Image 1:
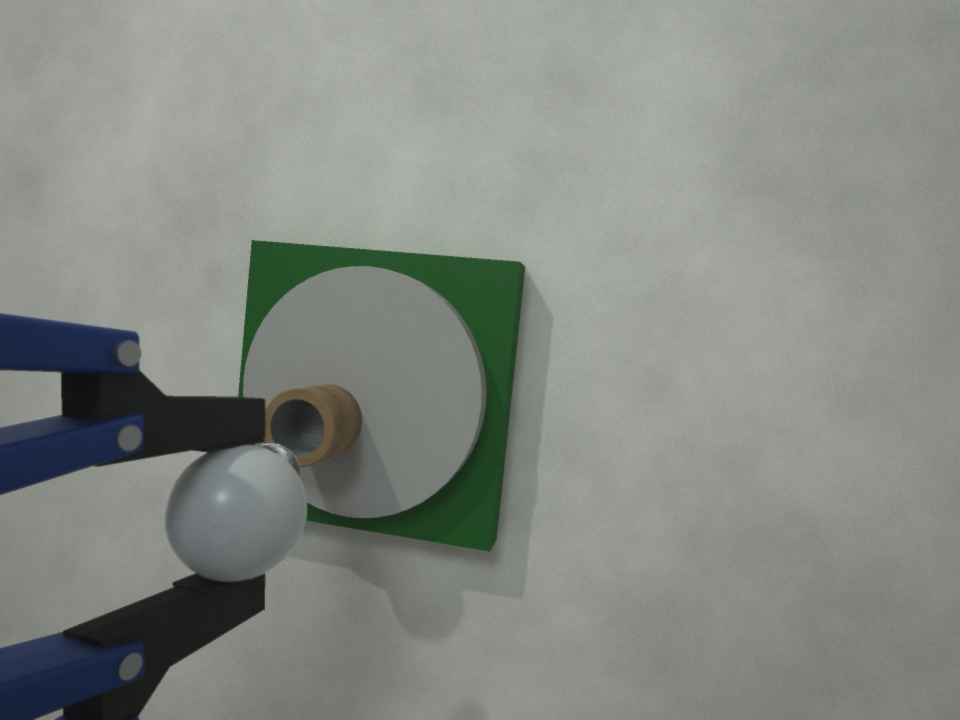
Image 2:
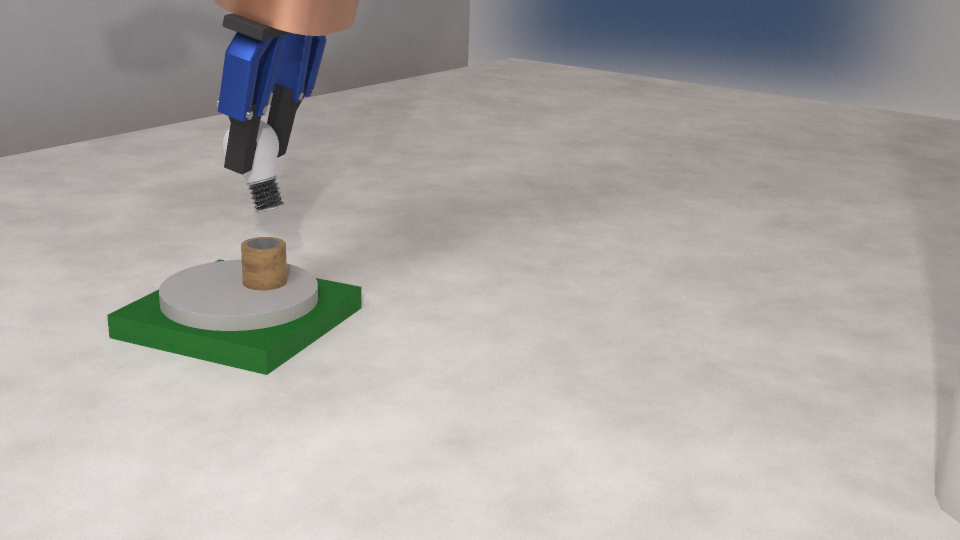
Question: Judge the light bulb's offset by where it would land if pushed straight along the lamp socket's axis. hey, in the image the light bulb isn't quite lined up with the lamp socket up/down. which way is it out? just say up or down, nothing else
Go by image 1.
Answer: down
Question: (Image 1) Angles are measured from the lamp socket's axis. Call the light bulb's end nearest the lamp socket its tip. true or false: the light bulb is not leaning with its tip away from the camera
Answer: false
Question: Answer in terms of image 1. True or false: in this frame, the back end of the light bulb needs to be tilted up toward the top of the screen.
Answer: True
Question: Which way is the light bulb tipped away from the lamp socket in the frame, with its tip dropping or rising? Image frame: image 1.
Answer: rising
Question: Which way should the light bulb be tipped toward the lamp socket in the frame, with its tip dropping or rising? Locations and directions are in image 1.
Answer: dropping
